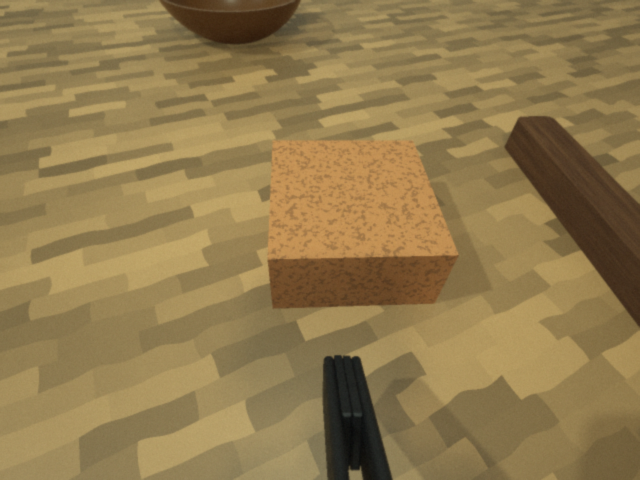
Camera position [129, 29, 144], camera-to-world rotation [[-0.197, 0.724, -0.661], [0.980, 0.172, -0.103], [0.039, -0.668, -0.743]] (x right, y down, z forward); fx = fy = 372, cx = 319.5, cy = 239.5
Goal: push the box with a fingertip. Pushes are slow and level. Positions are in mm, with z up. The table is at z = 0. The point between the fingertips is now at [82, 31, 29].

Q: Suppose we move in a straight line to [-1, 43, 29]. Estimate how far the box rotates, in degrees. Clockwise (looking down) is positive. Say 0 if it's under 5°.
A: -25

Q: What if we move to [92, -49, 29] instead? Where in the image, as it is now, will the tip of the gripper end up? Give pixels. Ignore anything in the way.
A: [88, 356]

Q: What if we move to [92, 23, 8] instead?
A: [308, 425]
